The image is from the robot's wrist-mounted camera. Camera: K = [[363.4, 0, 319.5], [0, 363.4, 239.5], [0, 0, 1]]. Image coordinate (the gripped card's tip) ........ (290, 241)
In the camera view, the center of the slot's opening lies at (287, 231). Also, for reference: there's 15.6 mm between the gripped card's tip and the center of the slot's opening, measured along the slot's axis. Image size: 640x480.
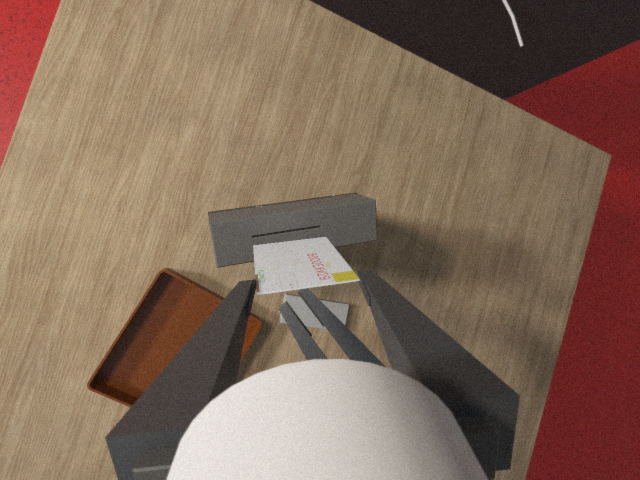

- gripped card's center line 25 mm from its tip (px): (294, 251)
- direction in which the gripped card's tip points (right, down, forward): [-0.19, -0.27, 0.94]
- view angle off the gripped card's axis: 17.3°
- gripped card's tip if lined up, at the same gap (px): (292, 236)
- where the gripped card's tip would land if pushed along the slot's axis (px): (285, 236)
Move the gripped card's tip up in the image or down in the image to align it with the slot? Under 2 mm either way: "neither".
up
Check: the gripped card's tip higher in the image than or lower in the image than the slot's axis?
lower
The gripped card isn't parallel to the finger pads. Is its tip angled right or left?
left
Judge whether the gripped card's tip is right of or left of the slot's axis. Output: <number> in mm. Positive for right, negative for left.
-1.5
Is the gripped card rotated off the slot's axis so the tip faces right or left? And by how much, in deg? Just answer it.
6.1° right
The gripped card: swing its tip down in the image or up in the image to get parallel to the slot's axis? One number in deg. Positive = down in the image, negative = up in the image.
0.8
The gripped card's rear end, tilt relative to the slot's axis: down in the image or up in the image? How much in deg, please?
0.8° down
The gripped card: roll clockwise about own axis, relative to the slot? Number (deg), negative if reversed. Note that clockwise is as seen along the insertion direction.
0.6
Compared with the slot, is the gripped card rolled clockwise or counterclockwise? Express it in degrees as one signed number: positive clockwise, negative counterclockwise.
0.6
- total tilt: 6.2°
